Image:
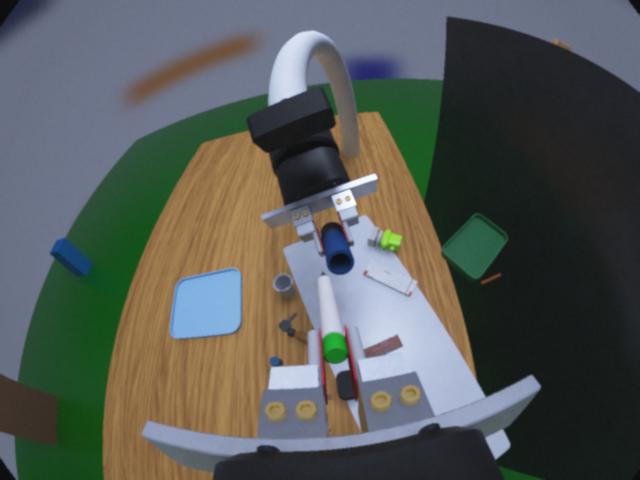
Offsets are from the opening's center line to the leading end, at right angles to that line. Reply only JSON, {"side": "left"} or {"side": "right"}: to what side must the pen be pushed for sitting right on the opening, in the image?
{"side": "right"}
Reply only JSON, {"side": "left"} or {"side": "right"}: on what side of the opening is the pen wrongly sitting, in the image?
{"side": "left"}
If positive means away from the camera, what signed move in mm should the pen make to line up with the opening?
-1.7 mm
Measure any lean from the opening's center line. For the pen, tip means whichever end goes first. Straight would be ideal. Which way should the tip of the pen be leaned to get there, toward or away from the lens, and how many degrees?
Toward the lens, 11°
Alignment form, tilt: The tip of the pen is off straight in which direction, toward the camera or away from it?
The tip is off straight by 11° away from the camera.
